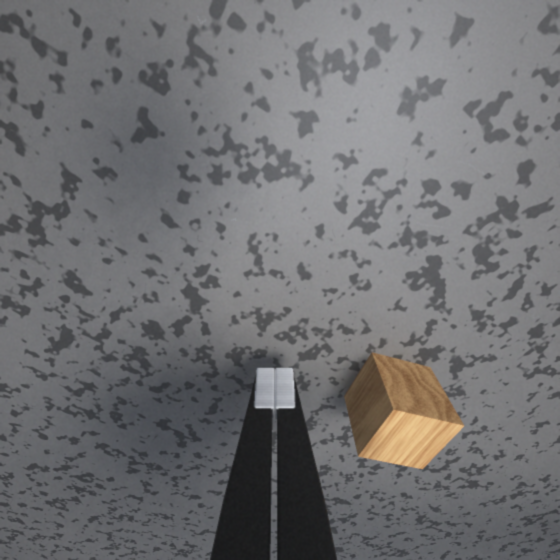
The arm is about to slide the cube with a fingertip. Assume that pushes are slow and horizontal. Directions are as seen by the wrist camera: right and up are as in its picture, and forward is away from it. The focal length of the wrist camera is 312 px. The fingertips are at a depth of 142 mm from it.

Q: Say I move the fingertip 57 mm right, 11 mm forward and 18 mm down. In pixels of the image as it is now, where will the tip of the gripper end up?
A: (391, 402)

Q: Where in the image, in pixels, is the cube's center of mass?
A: (396, 409)

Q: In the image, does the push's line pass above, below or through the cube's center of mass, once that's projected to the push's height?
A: Through it

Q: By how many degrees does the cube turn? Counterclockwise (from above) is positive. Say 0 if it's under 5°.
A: 0
